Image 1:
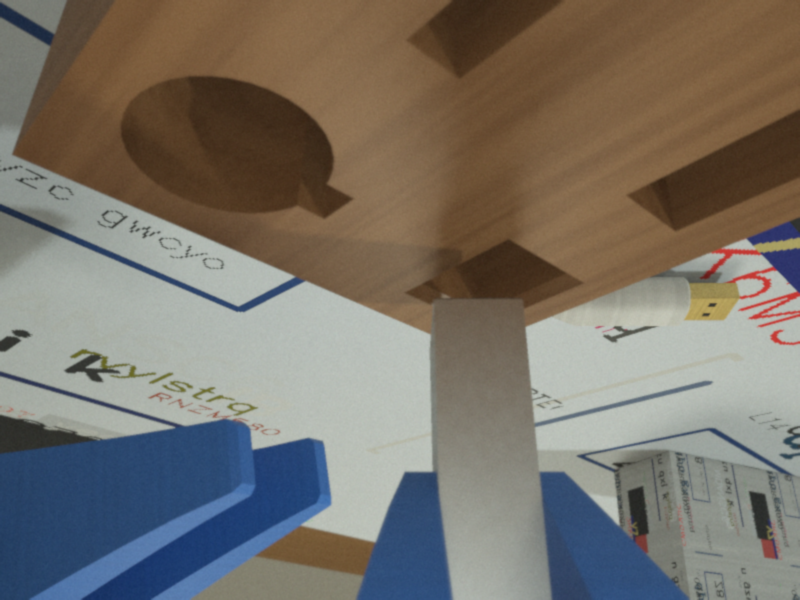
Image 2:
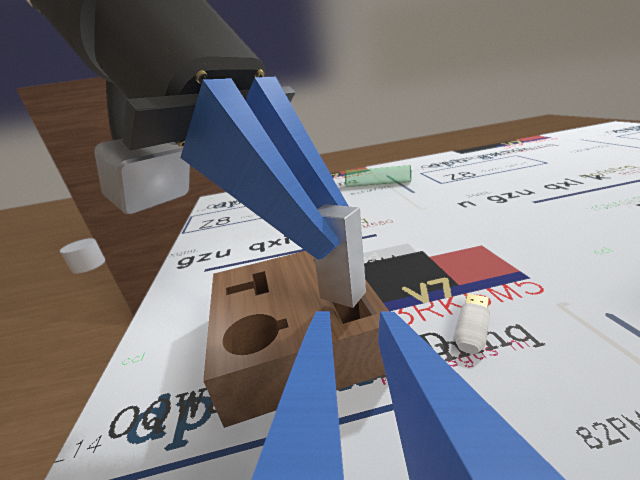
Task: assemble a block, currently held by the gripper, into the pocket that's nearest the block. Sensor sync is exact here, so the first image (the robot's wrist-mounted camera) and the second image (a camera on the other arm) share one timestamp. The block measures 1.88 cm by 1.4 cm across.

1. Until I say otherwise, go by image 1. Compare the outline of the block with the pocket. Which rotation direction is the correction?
Clockwise
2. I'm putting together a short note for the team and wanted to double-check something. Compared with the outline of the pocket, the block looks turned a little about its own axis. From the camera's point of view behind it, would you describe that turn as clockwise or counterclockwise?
Counterclockwise
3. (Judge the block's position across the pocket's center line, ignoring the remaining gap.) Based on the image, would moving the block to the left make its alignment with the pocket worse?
Yes
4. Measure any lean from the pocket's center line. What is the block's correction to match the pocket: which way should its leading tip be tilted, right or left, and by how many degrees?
Right, 2.0 degrees
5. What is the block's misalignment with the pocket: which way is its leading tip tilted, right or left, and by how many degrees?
Left, 2.0 degrees
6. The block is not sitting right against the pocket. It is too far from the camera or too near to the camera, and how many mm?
Too near to the camera, by 1.8 mm.
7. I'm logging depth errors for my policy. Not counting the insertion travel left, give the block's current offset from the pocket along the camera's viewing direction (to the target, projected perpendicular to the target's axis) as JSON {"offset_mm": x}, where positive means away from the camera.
{"offset_mm": -1.8}
